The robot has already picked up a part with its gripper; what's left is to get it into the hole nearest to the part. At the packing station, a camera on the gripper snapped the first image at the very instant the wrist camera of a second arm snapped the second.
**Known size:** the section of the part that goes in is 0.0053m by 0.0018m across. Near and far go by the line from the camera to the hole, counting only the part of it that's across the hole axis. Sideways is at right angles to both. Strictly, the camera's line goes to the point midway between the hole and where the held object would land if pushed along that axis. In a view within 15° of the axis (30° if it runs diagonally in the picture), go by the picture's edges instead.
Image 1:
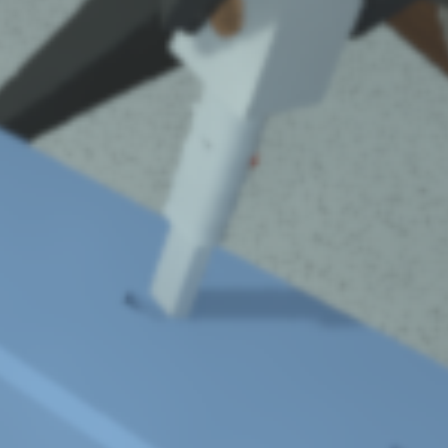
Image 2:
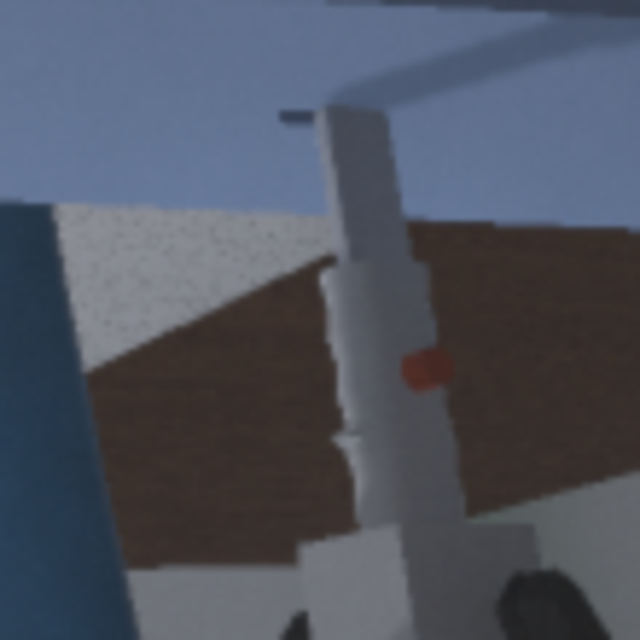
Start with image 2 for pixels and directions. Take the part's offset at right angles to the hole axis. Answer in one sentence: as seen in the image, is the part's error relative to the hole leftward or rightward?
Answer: Its error is rightward.
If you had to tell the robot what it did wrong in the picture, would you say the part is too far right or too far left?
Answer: I'd say it's too far right.
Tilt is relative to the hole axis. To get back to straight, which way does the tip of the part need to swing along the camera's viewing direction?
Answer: Away from the camera
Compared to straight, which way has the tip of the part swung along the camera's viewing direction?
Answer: Toward the camera
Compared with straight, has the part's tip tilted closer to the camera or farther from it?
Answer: Closer to the camera.
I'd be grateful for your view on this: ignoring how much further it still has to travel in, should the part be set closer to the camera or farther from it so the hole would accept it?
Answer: farther
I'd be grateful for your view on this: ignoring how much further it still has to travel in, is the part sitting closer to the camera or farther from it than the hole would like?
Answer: closer
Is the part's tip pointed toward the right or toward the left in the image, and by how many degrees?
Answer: Toward the left, 4°
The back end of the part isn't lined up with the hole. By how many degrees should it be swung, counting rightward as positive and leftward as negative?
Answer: -4°
